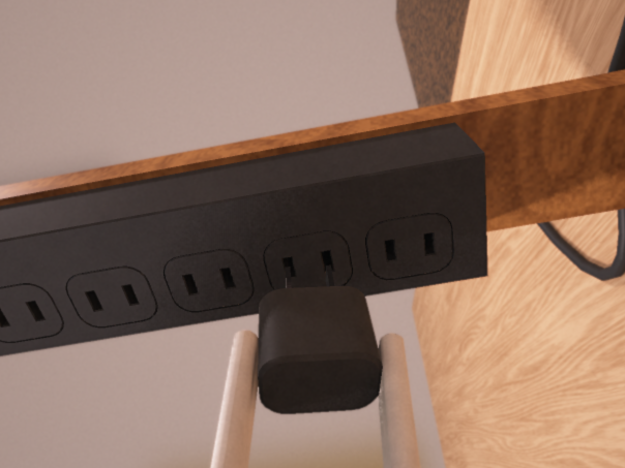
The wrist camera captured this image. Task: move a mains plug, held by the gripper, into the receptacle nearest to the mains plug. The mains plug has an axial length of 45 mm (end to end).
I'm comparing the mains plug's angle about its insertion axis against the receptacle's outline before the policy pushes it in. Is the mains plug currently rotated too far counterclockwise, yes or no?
No.

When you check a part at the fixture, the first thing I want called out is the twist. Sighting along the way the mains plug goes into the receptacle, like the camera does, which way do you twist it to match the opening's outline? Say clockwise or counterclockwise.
counterclockwise

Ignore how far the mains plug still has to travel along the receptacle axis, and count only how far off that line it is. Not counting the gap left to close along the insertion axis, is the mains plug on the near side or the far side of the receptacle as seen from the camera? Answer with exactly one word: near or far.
near

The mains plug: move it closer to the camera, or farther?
Farther

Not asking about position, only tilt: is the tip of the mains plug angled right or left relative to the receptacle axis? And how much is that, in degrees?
3° left

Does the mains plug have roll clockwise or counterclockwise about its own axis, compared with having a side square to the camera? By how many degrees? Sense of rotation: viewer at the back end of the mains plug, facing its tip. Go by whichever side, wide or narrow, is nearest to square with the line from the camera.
6° clockwise

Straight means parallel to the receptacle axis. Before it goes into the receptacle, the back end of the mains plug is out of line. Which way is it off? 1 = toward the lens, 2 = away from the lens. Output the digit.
2

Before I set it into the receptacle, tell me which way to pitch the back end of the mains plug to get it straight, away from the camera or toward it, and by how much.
Toward the camera by 6°

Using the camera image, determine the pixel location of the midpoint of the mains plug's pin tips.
(308, 273)

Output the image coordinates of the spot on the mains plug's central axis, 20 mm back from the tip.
(313, 316)

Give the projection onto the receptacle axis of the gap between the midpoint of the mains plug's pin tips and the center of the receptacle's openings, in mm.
7

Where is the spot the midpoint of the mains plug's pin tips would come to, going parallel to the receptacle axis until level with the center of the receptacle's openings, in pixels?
(307, 261)

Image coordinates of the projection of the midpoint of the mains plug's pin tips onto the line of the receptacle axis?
(308, 276)
